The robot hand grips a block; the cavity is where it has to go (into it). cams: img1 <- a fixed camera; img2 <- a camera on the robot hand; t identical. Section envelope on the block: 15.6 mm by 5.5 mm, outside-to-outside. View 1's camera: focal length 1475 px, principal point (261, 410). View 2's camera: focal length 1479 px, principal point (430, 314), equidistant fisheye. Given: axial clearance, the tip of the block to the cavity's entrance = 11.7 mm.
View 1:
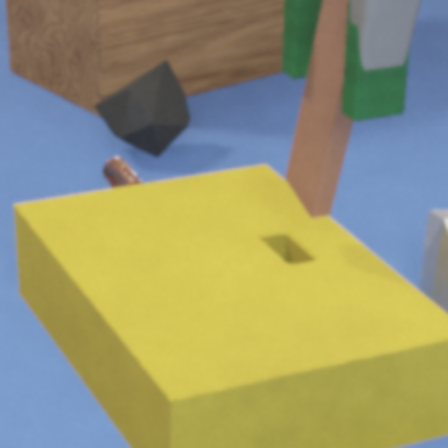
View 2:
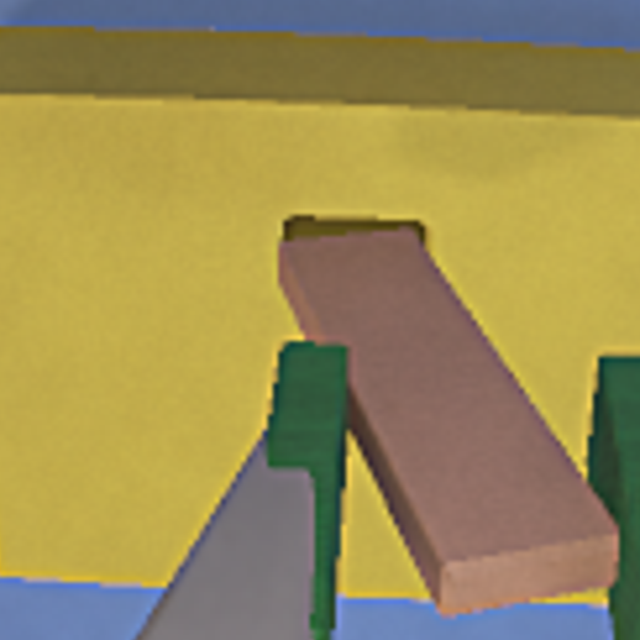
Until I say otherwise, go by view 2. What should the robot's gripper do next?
Tilt the block's rear end 18 degrees to the left, pivoting on its leading end. Move the block 1.0 mm to the right and 5.0 mm away from the viewer. Then push it straight in.

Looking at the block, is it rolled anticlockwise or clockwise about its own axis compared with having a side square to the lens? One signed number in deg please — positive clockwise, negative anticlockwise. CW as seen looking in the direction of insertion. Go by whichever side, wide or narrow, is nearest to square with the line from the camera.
+28

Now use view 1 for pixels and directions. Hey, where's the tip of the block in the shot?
(306, 198)

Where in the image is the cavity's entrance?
(287, 247)

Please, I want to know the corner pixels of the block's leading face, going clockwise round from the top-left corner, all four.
(287, 181), (301, 179), (326, 216), (312, 218)

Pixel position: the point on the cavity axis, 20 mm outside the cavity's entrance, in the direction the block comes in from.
(291, 170)

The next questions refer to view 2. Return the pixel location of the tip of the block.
(344, 253)

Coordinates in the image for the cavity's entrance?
(353, 247)

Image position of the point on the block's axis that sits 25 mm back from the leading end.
(410, 366)

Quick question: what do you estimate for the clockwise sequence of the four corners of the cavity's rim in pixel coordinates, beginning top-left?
(281, 217), (427, 223), (424, 278), (281, 272)

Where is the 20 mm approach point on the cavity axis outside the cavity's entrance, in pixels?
(346, 329)

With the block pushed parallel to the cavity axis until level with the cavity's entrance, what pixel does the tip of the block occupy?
(349, 209)

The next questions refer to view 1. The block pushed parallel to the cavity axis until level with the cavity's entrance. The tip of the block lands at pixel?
(304, 242)
